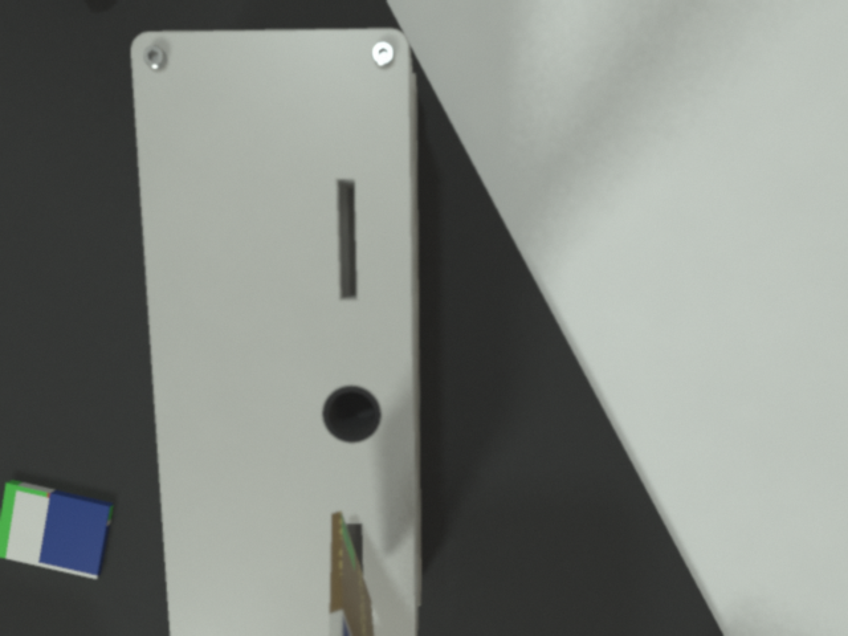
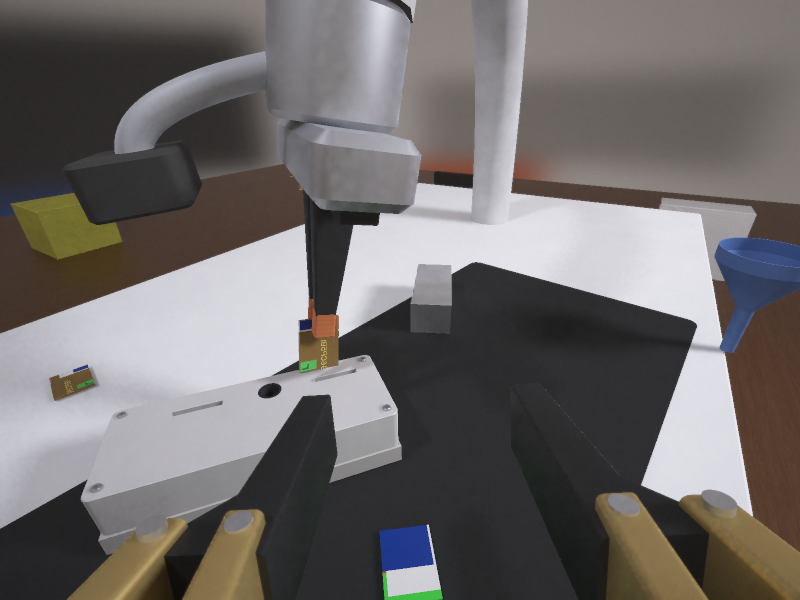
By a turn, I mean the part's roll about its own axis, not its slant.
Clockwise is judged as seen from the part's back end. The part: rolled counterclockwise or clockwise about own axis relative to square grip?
Counterclockwise
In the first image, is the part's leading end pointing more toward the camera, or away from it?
Away
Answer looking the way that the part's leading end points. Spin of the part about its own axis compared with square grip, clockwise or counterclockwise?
Counterclockwise
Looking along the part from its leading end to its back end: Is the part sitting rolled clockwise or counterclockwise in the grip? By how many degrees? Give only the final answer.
Clockwise, 12.9°
